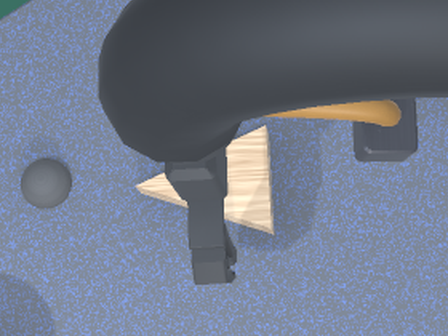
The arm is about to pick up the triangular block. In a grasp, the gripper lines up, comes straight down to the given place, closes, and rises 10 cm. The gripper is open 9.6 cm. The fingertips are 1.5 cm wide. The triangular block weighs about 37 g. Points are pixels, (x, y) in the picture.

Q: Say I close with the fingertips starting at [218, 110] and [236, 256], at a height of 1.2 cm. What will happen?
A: It's held firmly, and lifts cleanly.
